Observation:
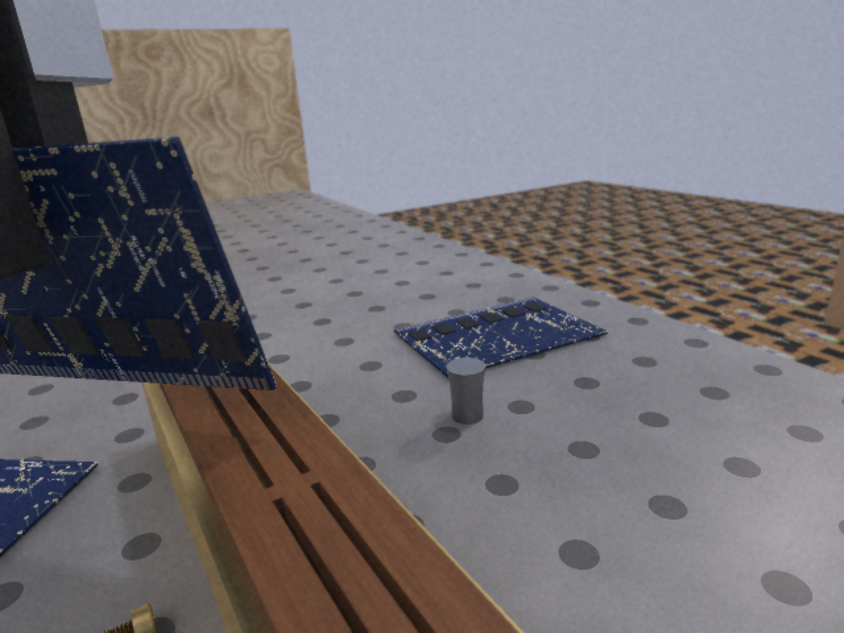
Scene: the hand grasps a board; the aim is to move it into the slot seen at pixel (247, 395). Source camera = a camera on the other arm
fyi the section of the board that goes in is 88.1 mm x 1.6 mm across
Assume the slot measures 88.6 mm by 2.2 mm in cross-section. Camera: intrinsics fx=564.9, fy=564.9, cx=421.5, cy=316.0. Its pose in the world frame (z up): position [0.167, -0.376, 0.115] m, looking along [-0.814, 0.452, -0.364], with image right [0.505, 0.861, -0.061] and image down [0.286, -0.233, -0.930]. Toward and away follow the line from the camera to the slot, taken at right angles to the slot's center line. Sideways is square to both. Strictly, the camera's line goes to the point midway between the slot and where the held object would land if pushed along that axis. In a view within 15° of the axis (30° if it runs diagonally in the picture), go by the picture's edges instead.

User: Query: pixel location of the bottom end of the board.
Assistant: x=125, y=379
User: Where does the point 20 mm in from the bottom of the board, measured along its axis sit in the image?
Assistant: x=88, y=318
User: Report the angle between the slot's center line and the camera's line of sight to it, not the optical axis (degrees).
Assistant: 63
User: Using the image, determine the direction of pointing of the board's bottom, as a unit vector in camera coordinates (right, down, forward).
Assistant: [0.14, 0.81, 0.58]
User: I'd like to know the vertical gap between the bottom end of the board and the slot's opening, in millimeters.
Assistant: 11.5
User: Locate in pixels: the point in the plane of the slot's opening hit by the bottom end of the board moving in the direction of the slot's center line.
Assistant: x=136, y=417
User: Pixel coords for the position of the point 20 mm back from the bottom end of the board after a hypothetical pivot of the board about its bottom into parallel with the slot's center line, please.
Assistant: x=105, y=308
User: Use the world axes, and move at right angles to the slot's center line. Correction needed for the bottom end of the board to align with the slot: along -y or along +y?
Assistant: +y
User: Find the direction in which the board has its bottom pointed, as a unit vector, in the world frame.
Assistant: [-0.17, 0.19, -0.97]
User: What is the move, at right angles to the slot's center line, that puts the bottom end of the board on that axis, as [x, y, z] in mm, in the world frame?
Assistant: [6.1, 28.5, 0.0]
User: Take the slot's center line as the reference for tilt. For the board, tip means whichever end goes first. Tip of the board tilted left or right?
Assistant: Right
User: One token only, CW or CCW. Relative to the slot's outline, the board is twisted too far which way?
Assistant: CCW
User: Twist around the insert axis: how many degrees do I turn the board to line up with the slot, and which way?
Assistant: 43°, clockwise
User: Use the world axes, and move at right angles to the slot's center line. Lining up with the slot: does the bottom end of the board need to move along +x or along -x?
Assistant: +x
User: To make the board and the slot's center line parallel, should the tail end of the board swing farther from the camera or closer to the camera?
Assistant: farther
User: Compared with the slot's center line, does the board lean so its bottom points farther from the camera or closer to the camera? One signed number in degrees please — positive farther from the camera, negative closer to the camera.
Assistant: 11
